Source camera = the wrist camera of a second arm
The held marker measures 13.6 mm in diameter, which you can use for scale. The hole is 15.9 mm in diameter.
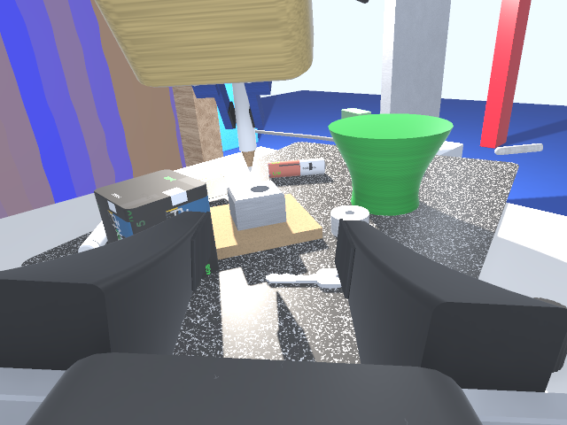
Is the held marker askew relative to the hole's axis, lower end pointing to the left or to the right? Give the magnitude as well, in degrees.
0 degrees
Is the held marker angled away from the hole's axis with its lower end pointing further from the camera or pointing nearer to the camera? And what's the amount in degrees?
0 degrees
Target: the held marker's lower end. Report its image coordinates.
[250, 171]
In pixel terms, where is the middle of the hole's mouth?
[259, 188]
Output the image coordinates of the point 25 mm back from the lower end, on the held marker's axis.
[247, 140]
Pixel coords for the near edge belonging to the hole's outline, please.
[260, 192]
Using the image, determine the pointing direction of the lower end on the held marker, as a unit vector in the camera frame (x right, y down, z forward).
[0.06, 0.91, 0.41]
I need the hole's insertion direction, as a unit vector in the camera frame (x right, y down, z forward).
[0.06, 0.91, 0.41]
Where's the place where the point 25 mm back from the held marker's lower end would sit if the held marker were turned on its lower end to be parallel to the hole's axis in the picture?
[247, 140]
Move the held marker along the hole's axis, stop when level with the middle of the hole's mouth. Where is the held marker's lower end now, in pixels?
[252, 189]
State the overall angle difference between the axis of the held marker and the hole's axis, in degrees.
0
